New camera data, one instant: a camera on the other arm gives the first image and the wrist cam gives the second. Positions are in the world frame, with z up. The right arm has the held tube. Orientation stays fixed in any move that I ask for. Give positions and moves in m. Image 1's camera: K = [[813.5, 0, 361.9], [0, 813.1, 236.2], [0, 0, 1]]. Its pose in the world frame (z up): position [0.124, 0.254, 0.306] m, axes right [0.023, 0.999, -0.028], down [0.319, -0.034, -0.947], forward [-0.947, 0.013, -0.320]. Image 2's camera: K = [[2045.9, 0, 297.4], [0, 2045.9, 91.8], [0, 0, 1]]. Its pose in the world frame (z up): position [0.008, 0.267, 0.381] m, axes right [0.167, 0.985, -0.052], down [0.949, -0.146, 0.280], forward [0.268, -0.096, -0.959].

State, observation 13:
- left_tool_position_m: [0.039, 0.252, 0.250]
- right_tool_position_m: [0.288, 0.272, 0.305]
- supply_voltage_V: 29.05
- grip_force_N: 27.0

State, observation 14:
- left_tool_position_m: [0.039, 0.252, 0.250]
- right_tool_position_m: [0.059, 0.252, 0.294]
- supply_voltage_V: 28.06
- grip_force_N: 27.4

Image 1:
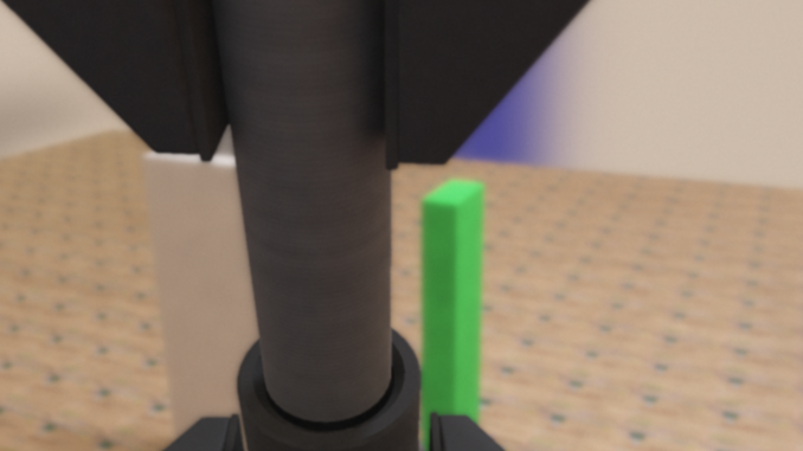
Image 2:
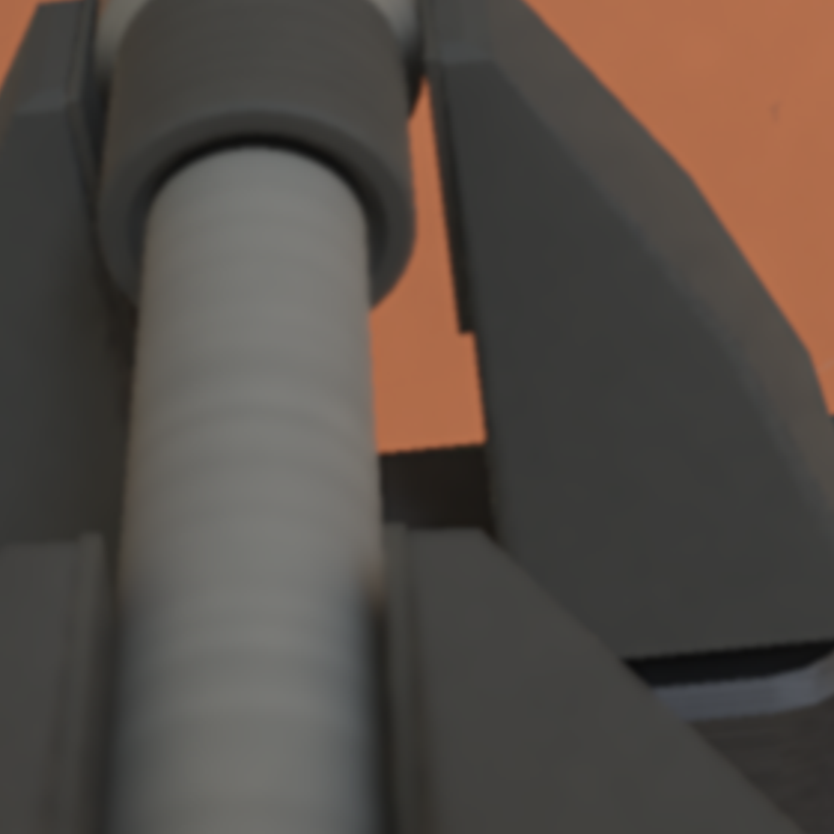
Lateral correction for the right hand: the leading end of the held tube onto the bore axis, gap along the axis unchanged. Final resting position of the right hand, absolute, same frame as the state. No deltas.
[0.059, 0.252, 0.294]
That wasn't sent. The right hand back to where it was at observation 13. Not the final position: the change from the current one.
[0.229, 0.020, 0.011]
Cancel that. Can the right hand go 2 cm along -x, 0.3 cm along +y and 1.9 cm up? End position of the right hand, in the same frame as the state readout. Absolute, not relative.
[0.039, 0.255, 0.313]
